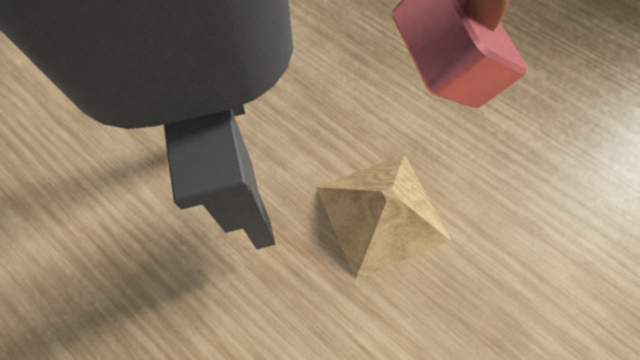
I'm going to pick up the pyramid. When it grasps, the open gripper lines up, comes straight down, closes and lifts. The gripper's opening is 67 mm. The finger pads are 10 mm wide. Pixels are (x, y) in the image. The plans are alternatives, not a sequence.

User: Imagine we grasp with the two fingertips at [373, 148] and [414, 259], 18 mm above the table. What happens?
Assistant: It slips out of the fingers as they lift.

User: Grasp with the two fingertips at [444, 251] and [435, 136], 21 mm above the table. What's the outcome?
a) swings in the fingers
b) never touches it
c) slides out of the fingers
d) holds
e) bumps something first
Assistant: b
